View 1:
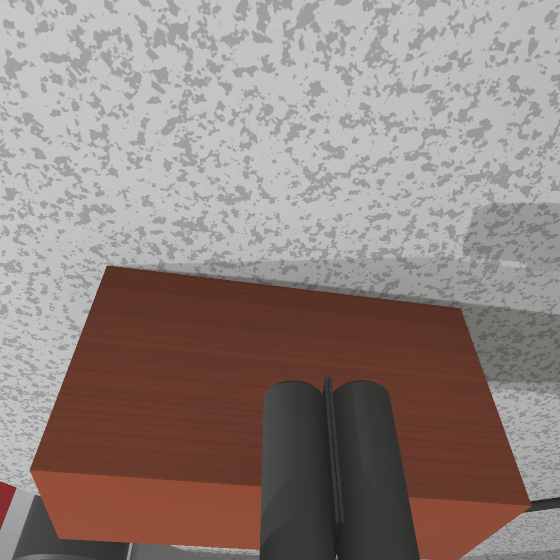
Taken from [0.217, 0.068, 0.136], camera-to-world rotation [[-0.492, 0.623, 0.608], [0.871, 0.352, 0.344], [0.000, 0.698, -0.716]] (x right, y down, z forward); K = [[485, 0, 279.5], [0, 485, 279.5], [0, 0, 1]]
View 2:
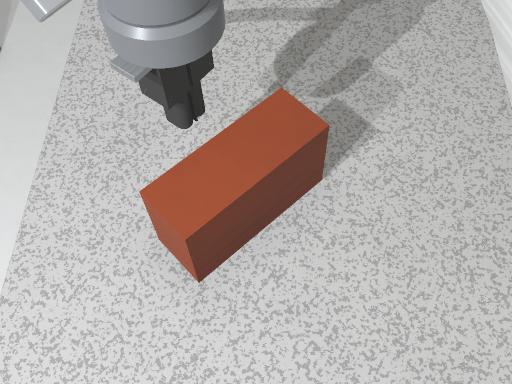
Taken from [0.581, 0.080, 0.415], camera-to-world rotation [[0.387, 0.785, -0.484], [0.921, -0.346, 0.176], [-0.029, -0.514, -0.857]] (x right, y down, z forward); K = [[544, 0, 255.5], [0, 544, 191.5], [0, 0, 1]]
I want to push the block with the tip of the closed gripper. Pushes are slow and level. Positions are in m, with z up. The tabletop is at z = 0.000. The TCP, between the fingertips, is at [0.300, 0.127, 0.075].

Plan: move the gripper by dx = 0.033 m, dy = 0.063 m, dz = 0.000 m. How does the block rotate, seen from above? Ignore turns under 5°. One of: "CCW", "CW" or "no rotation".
CW

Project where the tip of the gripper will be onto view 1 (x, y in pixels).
[432, 504]
